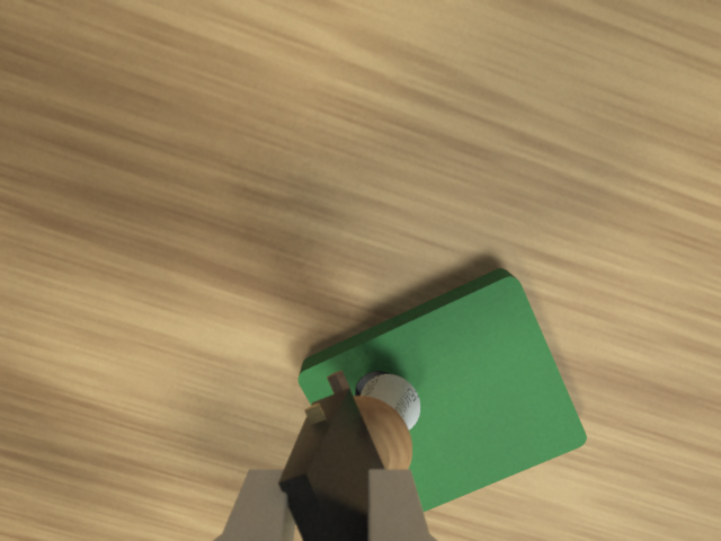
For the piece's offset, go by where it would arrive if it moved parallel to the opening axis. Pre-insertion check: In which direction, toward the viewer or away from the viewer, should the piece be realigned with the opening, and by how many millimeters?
Toward the viewer, 1 mm
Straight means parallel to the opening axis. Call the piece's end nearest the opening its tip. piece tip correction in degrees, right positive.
-14.7
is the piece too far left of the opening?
no
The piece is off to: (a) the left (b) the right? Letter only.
b
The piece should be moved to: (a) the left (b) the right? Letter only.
a
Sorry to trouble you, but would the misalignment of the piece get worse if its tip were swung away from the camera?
Yes
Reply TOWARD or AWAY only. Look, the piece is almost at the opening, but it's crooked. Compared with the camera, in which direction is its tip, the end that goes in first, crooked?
AWAY
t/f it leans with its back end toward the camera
true
